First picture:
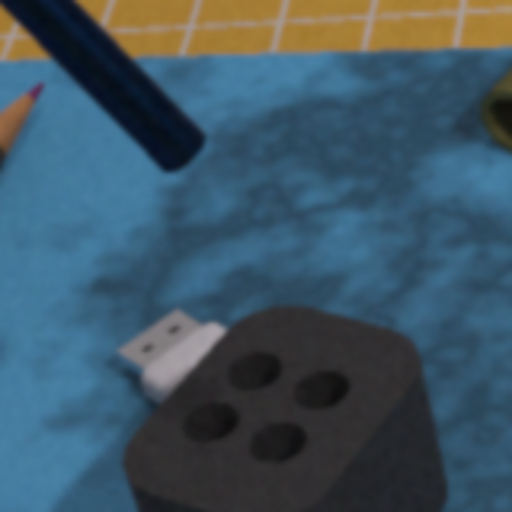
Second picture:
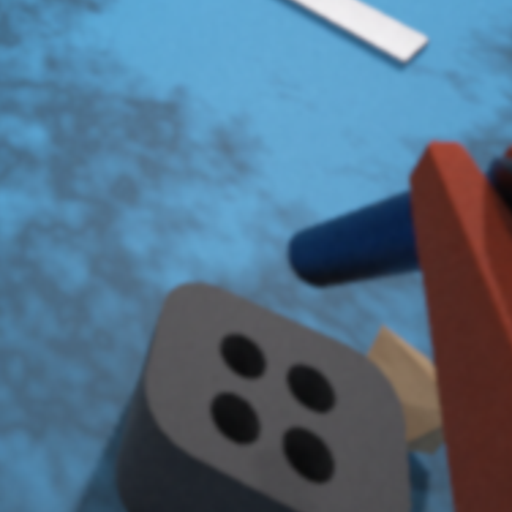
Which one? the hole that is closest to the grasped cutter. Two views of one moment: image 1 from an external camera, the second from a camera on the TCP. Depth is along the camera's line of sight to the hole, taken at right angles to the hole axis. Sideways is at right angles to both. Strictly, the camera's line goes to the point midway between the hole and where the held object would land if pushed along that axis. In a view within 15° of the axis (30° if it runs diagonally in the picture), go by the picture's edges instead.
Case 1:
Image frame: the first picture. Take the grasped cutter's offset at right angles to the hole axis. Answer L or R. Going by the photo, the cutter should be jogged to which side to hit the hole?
R
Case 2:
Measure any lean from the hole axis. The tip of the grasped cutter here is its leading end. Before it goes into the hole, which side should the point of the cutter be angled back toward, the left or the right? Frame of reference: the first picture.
It should be angled back toward the left.
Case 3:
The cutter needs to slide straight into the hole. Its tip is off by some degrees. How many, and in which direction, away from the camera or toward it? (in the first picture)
19 degrees, toward the camera.
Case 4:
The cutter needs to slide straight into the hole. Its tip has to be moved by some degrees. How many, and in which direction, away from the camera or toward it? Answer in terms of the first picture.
19 degrees, away from the camera.
